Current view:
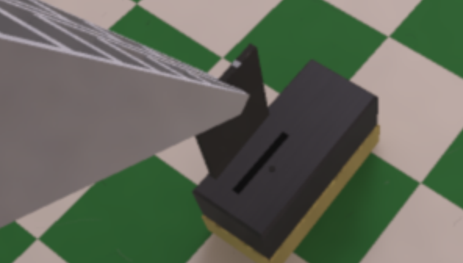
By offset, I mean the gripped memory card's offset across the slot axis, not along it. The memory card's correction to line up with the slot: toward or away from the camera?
Away

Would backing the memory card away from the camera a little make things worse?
No

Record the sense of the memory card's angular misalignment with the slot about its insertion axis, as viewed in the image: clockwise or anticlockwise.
anticlockwise

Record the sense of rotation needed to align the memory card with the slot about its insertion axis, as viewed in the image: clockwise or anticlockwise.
clockwise

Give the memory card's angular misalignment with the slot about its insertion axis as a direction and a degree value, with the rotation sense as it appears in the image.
anticlockwise 2.5 deg

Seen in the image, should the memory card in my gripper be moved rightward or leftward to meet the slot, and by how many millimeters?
Rightward, 4.2 mm

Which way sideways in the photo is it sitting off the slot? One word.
left

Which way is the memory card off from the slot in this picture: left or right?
left

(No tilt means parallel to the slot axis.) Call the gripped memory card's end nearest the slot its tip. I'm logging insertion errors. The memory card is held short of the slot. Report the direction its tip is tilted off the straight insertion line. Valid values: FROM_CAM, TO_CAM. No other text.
FROM_CAM

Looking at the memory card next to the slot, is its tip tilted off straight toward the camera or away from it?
Its tip is tilted off away from the camera.

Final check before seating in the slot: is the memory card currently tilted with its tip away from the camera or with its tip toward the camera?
It is tilted with its tip 1.5° away from the camera.
